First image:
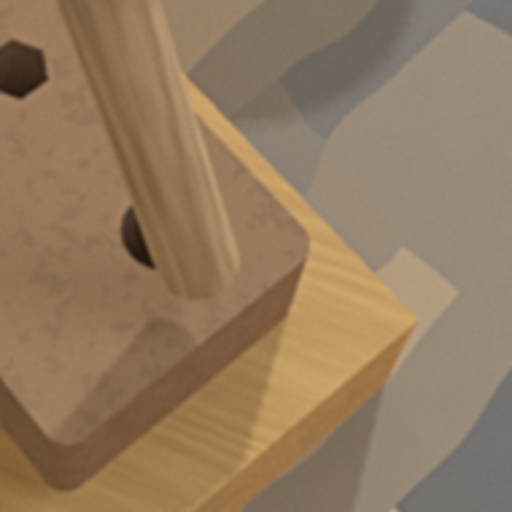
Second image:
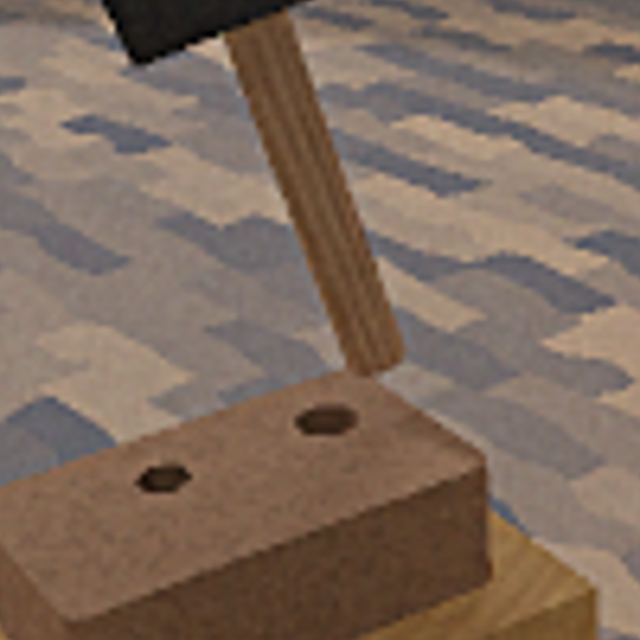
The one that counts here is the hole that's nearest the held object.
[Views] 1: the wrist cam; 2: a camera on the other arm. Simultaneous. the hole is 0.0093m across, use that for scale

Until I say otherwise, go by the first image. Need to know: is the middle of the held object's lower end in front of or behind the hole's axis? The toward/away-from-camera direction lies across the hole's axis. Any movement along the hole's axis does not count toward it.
In front
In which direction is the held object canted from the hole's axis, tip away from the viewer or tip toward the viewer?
Toward
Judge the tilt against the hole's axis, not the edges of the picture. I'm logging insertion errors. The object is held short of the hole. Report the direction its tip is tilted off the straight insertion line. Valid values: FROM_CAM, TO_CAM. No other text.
TO_CAM
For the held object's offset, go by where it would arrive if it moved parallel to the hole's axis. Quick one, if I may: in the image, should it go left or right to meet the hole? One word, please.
left
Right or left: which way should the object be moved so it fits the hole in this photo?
left
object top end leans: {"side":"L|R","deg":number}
{"side":"L","deg":16}
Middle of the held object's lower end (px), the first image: (198, 263)
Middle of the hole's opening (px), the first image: (161, 231)
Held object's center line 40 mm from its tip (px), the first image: (117, 29)
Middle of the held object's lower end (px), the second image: (375, 356)
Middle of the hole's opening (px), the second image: (327, 420)
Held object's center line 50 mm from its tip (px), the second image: (269, 64)
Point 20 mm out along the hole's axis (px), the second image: (317, 294)
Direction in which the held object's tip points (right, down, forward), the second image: [0.18, 0.66, 0.73]
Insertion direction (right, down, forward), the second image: [-0.02, 0.83, 0.55]
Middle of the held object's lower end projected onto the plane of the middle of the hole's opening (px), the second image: (379, 410)
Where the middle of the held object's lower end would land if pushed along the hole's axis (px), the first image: (192, 293)
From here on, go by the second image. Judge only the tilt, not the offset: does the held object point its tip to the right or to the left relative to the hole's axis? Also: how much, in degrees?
Right, 13°
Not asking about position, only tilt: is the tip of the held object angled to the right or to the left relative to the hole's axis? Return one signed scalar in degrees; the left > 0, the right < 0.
-13
